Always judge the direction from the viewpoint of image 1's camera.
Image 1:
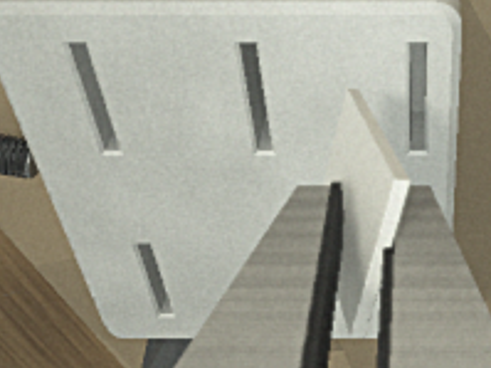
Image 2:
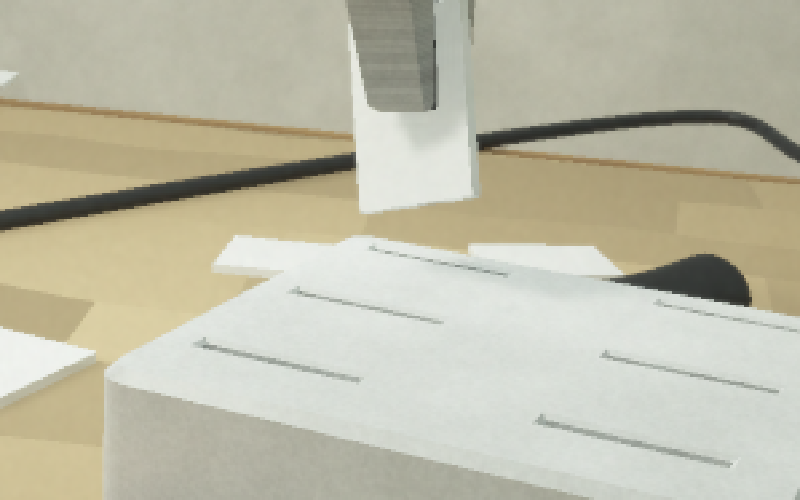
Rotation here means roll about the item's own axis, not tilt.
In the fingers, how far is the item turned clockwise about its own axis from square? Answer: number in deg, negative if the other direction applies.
16
